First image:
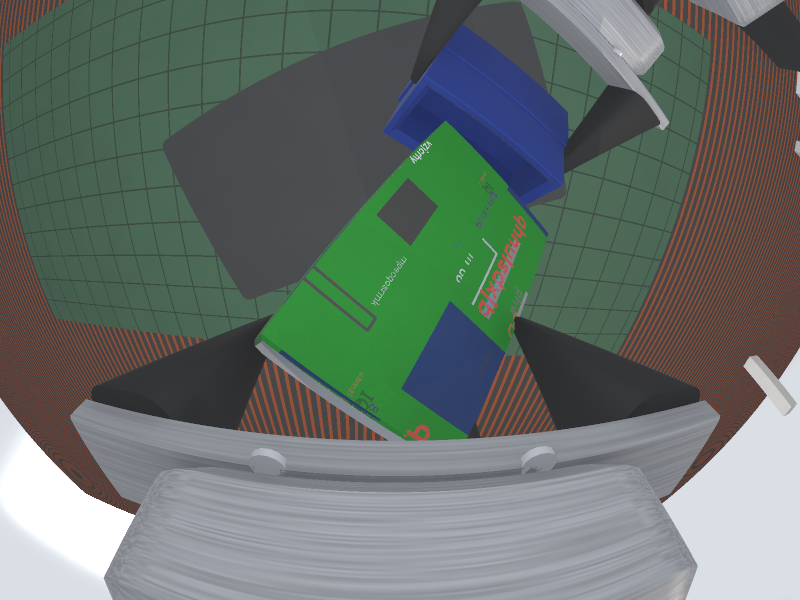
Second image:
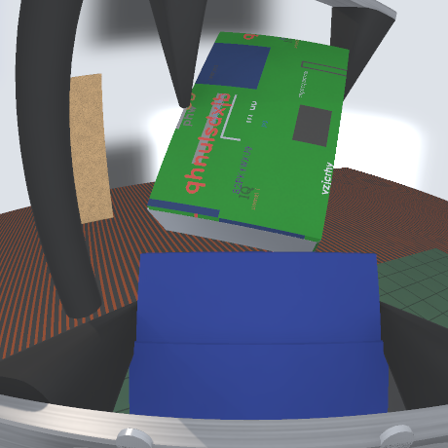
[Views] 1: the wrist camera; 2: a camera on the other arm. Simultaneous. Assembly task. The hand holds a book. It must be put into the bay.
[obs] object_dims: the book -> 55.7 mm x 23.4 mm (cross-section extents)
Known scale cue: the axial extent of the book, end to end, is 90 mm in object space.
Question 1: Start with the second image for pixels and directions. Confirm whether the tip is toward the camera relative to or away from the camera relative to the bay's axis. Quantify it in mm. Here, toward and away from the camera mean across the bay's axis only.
2.7 mm away
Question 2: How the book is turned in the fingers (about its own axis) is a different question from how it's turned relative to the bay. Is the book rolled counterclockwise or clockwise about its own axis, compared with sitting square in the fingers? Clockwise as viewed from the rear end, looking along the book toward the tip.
Clockwise
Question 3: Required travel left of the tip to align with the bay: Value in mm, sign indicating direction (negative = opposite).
-8.1
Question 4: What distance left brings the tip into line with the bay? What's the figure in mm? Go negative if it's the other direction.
-8.1
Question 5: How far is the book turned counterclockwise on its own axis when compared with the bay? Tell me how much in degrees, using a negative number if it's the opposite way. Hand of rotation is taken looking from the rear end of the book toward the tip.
-2.4
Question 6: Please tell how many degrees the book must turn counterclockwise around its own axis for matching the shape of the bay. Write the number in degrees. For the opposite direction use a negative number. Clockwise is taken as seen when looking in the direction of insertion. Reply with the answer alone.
2.4
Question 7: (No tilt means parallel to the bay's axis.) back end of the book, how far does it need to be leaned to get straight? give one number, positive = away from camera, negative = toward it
+2.1°
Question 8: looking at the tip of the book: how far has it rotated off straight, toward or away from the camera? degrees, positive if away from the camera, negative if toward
+2.1°
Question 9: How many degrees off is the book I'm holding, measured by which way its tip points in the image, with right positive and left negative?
-13.0°
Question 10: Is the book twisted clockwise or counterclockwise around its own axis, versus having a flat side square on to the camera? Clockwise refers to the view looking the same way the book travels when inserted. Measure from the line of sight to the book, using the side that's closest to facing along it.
Clockwise
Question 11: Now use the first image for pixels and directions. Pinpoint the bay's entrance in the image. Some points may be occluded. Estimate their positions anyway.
[473, 155]
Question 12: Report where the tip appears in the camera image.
[480, 190]
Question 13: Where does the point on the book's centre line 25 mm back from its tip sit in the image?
[455, 232]
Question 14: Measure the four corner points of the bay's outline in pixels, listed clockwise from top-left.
[428, 90], [548, 183], [506, 207], [395, 131]
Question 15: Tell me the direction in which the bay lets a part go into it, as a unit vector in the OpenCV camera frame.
[0.31, -0.88, 0.35]
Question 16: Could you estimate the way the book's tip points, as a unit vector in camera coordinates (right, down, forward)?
[0.48, -0.76, 0.45]
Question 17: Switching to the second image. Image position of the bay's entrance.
[258, 265]
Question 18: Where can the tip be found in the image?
[233, 234]
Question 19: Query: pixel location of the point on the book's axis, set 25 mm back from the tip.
[250, 170]
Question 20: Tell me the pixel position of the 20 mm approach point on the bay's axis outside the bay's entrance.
[257, 208]
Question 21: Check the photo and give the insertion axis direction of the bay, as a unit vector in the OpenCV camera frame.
[0.00, 0.99, -0.16]
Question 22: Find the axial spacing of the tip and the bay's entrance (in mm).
11.5
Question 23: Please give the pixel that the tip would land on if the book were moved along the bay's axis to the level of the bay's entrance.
[232, 267]
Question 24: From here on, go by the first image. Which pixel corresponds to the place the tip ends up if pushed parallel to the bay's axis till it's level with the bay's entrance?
[485, 170]
